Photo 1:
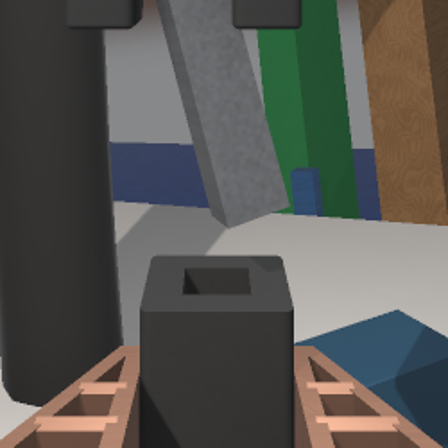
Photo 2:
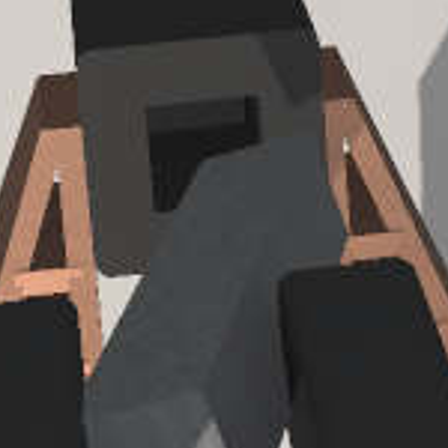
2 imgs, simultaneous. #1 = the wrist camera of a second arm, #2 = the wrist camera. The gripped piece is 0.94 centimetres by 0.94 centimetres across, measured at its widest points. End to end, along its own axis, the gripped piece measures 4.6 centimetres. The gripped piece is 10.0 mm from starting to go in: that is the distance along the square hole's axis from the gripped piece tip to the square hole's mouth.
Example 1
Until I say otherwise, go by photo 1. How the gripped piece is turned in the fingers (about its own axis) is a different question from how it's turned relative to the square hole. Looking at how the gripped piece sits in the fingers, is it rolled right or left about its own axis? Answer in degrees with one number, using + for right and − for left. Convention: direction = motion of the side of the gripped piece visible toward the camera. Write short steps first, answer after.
Across its leading end, its midline runs from (219, 222) to (278, 200)
Square in the fingers, that would run from (218, 219) to (280, 202)
So it's rolled about 16° right
Final answer: +16

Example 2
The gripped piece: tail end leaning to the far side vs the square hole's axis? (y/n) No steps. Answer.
Yes

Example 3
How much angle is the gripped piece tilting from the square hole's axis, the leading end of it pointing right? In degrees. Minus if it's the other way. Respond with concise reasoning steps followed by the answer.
Leading end at (249, 211)
30 mm back along its center line: (196, 11)
If it were straight, that would be at (248, 4)
The difference has a component of 52.5 px left
At about 6.66 px/mm, that's 52.5 / 6.66 = 7.9 mm
Its tail end leans asin(7.9 / 30) = 15° that way, so its leading end points right
Final answer: +15

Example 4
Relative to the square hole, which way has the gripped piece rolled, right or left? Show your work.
Across its leading end, its midline runs from (219, 222) to (278, 200)
Matched to the square hole, that would run from (218, 219) to (280, 202)
So it's rolled about 16° right
Final answer: Right
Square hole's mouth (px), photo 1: (216, 280)
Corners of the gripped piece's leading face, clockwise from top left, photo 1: (211, 215), (268, 194), (290, 206), (228, 229)
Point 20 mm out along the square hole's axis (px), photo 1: (216, 140)
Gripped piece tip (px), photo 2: (275, 198)
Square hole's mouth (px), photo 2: (206, 154)
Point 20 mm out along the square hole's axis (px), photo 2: (227, 250)
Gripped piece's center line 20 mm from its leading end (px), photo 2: (232, 299)
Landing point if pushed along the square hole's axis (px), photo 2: (263, 152)
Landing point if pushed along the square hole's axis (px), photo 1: (250, 282)

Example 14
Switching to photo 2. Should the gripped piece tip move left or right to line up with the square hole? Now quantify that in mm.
Left, 4.7 mm
